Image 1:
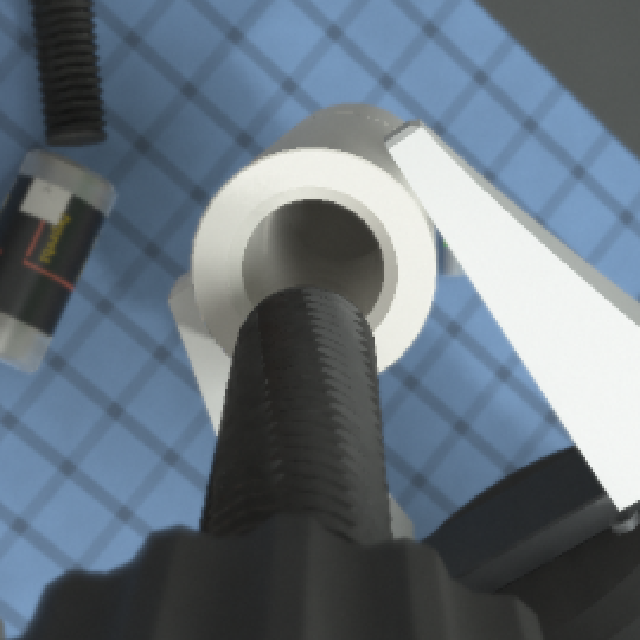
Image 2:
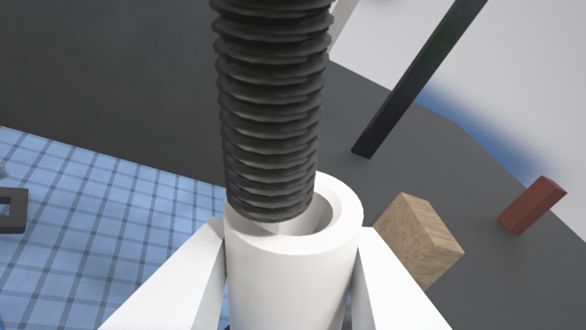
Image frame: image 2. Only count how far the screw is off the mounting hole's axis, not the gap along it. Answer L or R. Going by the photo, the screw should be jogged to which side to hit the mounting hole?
R
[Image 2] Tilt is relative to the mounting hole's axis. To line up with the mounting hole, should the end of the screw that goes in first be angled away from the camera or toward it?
toward
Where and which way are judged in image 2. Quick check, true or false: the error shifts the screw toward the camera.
True
